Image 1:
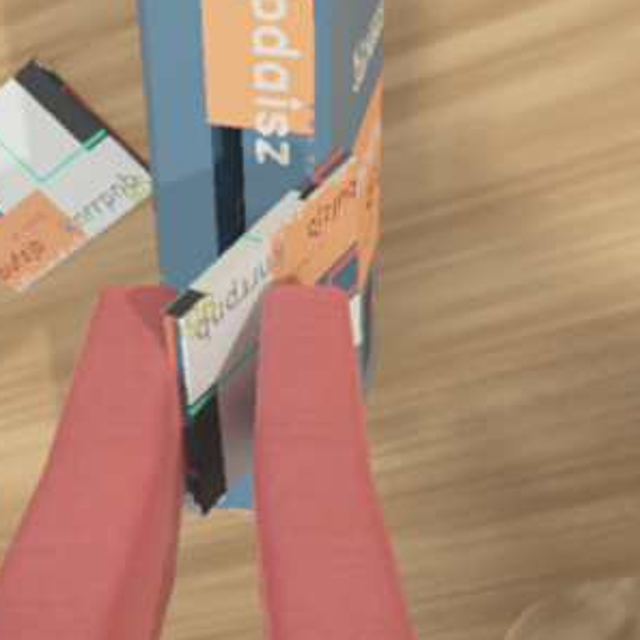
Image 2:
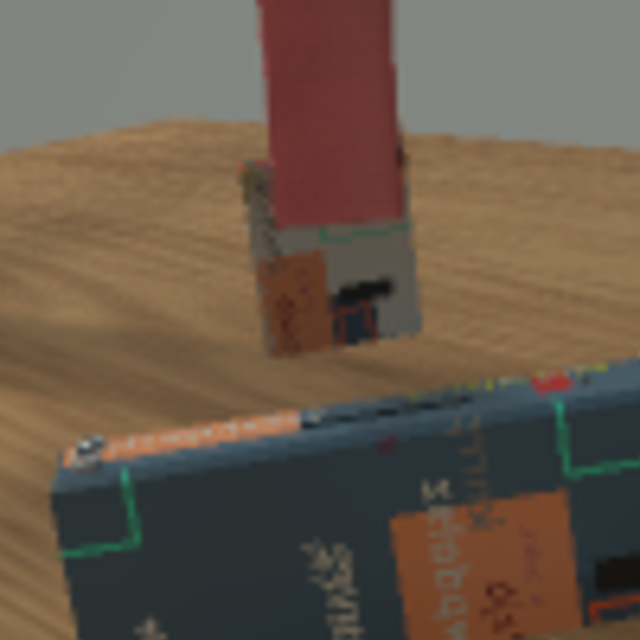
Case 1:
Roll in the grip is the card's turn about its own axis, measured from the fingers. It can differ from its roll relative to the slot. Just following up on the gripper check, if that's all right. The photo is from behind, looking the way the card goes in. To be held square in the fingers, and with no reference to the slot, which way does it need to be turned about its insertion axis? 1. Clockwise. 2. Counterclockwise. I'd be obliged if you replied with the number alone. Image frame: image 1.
1
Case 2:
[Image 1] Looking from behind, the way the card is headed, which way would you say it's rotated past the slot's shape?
Counterclockwise.
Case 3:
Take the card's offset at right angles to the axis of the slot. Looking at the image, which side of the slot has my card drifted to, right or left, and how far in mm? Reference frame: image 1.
Right, 13.2 mm
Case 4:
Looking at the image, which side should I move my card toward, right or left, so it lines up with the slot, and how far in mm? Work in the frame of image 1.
Left, 13.2 mm
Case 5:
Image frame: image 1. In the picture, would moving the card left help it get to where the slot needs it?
Yes
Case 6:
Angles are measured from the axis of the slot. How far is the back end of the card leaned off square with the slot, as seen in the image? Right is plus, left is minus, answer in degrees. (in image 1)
-17°
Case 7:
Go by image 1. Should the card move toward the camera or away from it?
away
